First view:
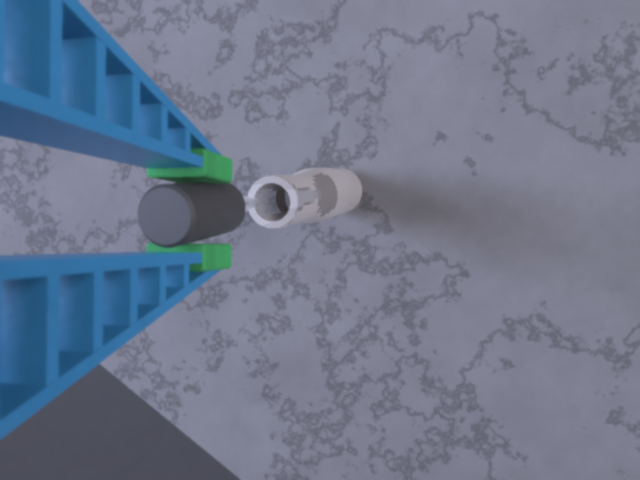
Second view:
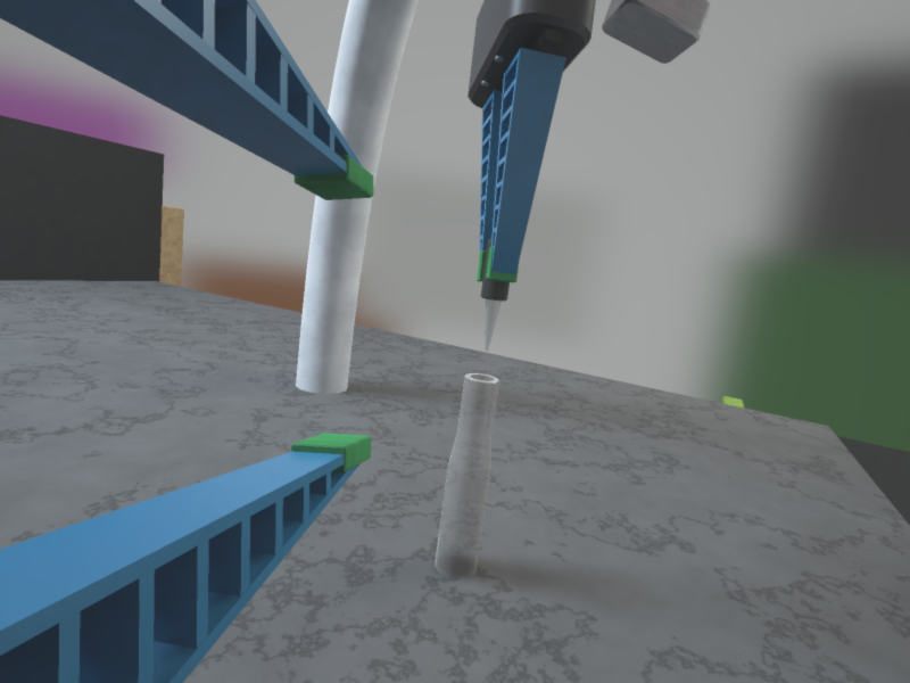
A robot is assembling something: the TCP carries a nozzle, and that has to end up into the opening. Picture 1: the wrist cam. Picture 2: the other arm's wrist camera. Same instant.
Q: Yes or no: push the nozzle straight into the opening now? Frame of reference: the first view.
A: Yes. It's lined up and straight, so guide it straight in.
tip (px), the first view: (257,201)
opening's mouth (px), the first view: (271,202)
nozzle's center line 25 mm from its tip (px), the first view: (231,205)
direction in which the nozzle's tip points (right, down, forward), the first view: [0.25, -0.12, 0.96]
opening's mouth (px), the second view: (482,377)
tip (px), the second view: (486,350)
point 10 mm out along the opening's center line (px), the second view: (484,362)
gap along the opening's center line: 18.2 mm
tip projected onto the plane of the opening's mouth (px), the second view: (482,377)
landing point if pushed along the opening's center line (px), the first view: (273,199)
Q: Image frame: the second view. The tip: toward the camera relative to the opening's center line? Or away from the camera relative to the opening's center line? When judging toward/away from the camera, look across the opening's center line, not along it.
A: away
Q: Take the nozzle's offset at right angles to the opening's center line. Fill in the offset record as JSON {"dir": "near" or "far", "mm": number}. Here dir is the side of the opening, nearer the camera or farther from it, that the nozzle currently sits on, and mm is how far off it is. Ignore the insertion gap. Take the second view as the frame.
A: {"dir": "far", "mm": 1.3}
